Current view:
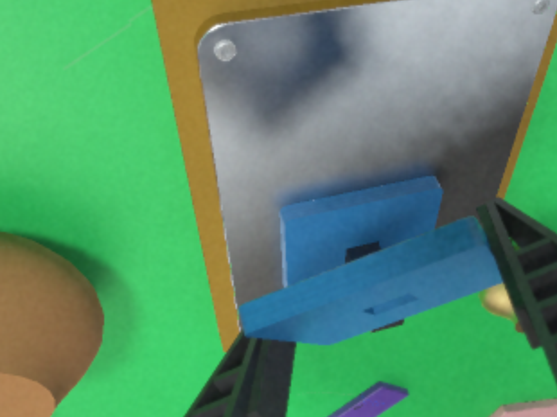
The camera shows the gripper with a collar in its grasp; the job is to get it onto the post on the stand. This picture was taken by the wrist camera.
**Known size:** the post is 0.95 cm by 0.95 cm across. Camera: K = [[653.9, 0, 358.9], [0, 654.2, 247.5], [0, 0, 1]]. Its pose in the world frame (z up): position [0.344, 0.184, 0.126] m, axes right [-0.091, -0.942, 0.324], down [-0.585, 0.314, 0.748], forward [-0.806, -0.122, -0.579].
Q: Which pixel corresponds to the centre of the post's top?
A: (389, 319)
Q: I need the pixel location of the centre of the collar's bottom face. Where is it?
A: (383, 279)
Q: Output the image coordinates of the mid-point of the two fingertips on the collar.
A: (383, 268)
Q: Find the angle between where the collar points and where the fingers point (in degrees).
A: 47 degrees
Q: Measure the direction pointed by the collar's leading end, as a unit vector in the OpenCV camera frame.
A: [-0.30, -0.92, 0.27]
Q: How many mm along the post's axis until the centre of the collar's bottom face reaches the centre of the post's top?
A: 15.7 mm
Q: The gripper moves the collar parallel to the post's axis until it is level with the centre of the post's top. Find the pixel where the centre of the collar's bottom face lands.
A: (357, 223)
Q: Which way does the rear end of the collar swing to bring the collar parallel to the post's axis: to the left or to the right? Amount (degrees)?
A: right, 6 degrees
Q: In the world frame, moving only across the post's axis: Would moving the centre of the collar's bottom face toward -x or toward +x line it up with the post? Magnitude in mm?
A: -x, 44.6 mm
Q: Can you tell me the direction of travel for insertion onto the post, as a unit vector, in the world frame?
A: [0.00, 0.00, -1.00]
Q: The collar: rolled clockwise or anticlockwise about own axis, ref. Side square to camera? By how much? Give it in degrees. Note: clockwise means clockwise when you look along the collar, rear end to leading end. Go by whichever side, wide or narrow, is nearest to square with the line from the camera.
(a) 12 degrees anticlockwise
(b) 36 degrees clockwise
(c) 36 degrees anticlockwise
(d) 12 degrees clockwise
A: a
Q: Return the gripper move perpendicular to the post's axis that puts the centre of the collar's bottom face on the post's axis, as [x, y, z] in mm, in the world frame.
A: [-44.6, -4.6, 0.0]
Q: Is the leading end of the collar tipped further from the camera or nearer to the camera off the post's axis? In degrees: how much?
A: nearer, 20 degrees
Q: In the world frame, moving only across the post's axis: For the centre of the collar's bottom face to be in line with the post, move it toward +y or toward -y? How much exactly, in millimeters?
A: -y, 4.6 mm
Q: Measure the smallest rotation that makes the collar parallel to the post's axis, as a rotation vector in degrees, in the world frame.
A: [2, 20, 0]
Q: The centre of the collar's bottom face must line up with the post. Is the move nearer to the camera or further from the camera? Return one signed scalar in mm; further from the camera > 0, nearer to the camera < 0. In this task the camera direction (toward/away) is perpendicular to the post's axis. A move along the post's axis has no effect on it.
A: +44.8
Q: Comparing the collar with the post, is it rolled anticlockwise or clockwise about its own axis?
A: anticlockwise
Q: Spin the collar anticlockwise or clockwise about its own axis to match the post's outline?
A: clockwise
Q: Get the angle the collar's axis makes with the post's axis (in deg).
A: 20 degrees
